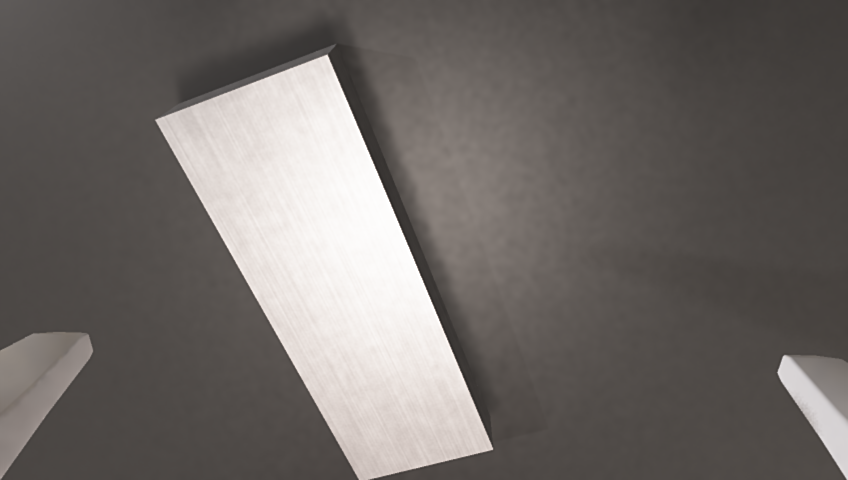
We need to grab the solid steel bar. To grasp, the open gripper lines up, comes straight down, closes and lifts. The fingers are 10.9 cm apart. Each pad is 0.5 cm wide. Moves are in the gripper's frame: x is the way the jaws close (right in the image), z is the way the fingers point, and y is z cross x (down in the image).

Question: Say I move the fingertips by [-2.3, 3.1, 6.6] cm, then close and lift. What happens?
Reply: It's held firmly, and lifts cleanly.
